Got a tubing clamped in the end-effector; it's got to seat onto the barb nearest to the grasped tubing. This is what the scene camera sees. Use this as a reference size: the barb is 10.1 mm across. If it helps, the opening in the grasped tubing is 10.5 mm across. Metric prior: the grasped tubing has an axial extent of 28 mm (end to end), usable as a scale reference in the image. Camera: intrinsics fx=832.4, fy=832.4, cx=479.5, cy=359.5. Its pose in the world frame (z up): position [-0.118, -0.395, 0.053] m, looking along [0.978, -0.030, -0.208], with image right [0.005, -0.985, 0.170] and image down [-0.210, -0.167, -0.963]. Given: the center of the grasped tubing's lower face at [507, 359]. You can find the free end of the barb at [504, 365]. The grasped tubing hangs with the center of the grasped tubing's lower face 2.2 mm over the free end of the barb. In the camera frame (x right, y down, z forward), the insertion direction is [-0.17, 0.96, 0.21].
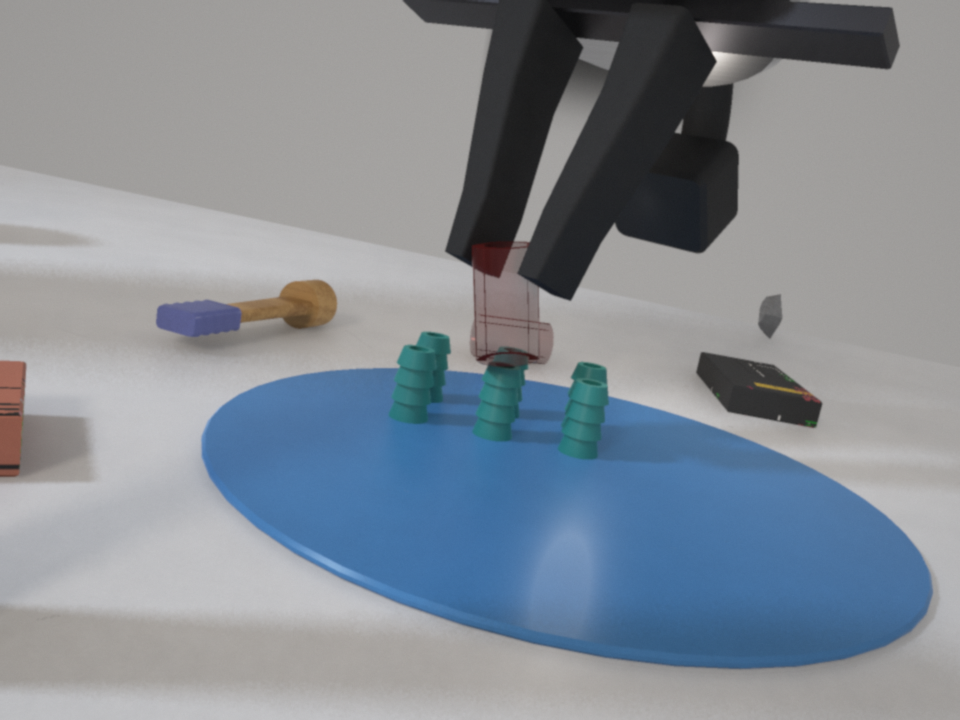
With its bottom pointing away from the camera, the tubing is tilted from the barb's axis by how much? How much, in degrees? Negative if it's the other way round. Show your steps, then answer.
If it were straight, the tubing would be seen about 78° from end-on
It's seen about 76° from end-on
Its top leans 78 - 76 = 2° towards the camera, so its bottom points away from the camera
Final answer: 2
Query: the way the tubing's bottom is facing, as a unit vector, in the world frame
[0.04, -0.20, -0.98]
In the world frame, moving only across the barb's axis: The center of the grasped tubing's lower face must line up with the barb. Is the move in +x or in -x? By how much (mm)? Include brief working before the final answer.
Move right ≈ -0.4 mm, along [-0.06, -1.00, 0.00]
Move away from the camera ≈ 2.1 mm, along [1.00, -0.06, 0.00]
x: -0.4 × -0.06 + 2.1 × 1.0 = 2.1 mm
Final answer: +x, 2.1 mm
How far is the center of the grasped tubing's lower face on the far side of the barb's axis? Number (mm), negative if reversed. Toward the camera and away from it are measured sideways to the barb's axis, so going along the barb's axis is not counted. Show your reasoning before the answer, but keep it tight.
Bottom at [507, 359], barb at [504, 365]
Gap along the axis ≈ 2.2 mm
Pushed straight on, it lands at [506, 367]
Its miss has a component of 1.8 px towards the camera
Scale that way ≈ 0.86 px/mm
Offset = 1.8 / 0.86 = 2.1 mm
Final answer: -2.1
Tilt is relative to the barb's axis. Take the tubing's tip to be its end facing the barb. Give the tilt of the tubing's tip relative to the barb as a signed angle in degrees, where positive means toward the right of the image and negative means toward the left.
+11°
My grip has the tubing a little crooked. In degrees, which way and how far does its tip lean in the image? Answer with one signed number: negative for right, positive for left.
-11°
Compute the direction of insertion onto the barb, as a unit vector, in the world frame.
[0.00, 0.00, -1.00]
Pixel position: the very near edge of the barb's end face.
[504, 368]
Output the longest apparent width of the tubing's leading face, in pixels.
64 px
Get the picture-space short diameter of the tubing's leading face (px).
16 px
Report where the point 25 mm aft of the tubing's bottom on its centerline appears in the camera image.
[505, 256]
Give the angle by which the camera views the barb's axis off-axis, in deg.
78°
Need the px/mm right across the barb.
4.1
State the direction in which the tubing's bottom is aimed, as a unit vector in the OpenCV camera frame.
[0.03, 0.97, 0.25]
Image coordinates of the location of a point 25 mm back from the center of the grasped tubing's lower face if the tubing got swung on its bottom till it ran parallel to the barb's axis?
[526, 257]
